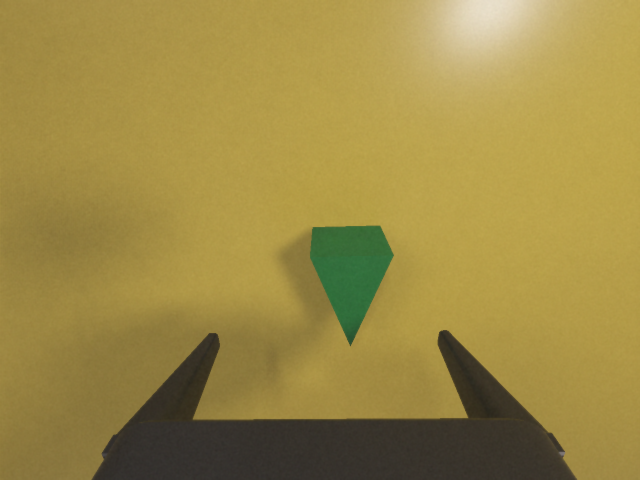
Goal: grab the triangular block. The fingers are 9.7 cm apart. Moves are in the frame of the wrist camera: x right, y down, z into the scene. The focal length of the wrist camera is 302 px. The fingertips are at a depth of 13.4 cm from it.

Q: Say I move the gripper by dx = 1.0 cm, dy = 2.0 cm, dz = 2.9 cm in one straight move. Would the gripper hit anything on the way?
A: No.

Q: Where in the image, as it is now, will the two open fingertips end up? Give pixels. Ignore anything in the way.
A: (255, 358) and (435, 356)

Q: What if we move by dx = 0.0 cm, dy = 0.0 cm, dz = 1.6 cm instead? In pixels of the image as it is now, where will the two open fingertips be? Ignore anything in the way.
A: (229, 329) and (425, 327)

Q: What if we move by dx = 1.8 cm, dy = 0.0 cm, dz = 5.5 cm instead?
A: (276, 310) and (432, 308)

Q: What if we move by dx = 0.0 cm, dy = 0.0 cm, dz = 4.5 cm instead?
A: (244, 315) and (407, 312)
